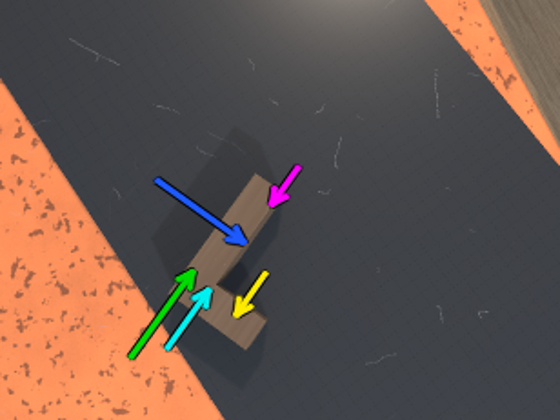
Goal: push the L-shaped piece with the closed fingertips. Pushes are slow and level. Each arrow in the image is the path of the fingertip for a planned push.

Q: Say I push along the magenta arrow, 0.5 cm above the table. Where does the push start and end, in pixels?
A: From (298, 167) to (272, 204)

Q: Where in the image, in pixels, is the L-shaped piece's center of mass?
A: (229, 264)

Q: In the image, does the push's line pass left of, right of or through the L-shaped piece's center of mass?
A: Through it

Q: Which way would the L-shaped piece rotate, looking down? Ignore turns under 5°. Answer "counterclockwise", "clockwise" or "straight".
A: straight
